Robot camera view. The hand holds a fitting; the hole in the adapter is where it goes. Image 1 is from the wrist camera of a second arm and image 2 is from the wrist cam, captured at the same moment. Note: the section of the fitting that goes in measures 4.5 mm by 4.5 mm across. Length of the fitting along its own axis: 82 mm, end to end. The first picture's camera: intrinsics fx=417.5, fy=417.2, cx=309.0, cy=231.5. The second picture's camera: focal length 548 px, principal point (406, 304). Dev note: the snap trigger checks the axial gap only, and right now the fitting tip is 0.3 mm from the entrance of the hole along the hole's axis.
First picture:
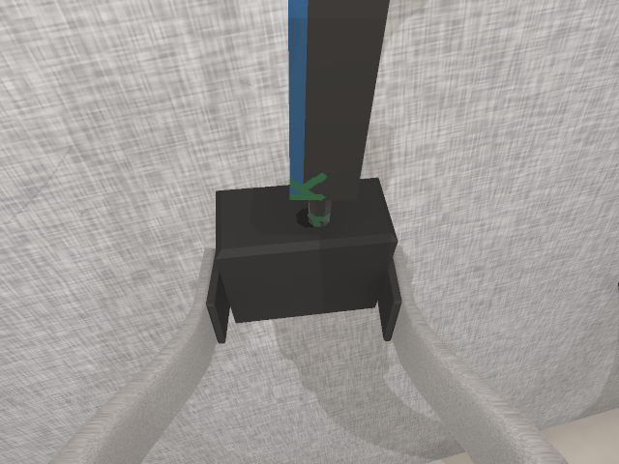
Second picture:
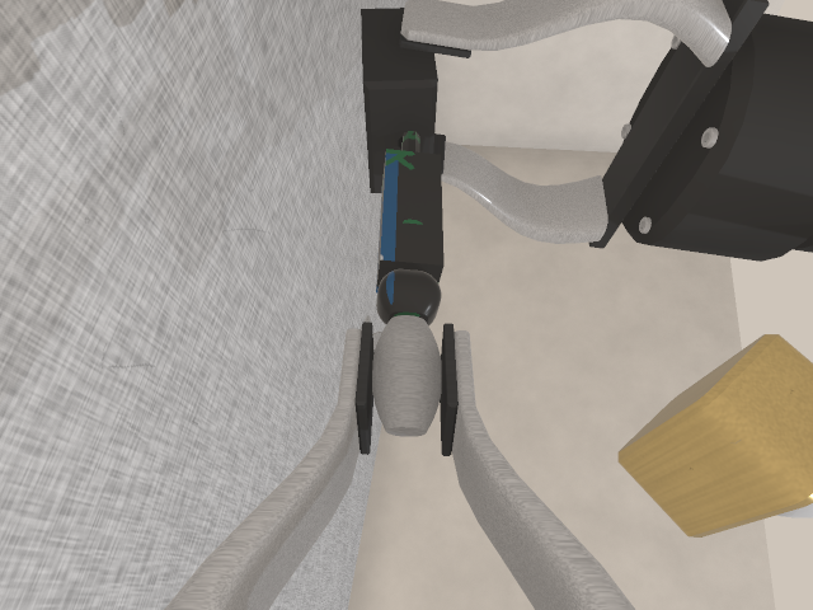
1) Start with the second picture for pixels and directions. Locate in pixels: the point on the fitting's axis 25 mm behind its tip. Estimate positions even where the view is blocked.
(409, 205)
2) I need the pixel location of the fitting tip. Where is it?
(411, 137)
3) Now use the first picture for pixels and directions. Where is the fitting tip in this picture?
(318, 219)
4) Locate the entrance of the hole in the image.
(308, 217)
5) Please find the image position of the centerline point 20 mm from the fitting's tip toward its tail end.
(324, 143)
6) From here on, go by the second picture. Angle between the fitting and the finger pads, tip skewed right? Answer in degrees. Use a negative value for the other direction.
0
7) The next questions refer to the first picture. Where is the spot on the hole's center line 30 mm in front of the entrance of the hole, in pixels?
(312, 100)
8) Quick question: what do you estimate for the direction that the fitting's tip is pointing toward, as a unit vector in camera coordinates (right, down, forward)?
[-0.03, 0.64, 0.77]
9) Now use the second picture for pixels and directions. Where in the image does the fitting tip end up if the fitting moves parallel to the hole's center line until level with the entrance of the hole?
(411, 136)
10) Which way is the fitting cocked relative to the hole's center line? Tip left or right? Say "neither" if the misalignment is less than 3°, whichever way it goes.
Right
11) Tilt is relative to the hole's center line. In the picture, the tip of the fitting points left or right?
right
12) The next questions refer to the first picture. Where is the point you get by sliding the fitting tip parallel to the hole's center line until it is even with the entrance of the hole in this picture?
(318, 220)
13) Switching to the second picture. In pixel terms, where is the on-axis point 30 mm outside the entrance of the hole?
(415, 227)
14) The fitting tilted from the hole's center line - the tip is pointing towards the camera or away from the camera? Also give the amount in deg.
1° away
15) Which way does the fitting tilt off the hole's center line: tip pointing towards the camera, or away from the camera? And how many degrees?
1° away
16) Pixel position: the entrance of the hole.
(407, 142)
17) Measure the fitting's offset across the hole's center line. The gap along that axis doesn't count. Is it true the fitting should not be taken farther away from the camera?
No
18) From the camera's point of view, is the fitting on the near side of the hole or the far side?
The near side.
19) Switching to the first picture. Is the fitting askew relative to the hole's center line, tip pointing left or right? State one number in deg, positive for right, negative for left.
0
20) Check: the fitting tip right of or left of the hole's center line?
Right
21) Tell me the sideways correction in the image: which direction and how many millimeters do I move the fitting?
Left, 2.2 mm
